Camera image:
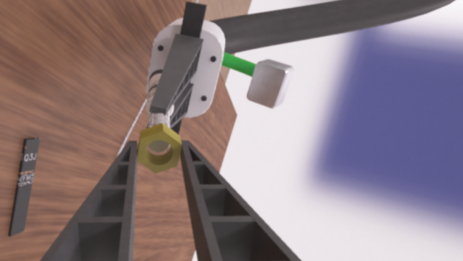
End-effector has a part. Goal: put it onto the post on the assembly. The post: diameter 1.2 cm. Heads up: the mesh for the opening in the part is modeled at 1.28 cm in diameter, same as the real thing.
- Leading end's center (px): (158,143)
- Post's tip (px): (158,142)
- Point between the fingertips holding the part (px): (158,149)
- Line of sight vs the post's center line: 27°
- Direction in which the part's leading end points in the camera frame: [0.00, -0.40, 0.92]
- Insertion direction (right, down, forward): [0.05, -0.43, 0.90]
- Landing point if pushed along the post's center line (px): (158,141)
